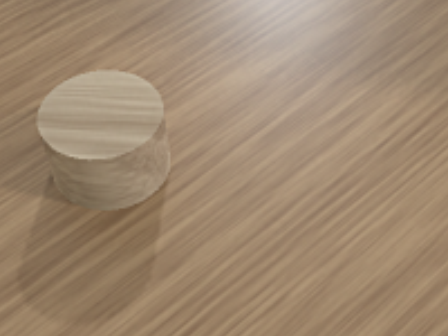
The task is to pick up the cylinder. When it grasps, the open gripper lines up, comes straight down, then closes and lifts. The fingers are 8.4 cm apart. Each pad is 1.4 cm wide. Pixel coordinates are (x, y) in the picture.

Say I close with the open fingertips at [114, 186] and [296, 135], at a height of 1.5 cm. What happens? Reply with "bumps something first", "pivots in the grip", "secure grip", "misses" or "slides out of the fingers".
bumps something first
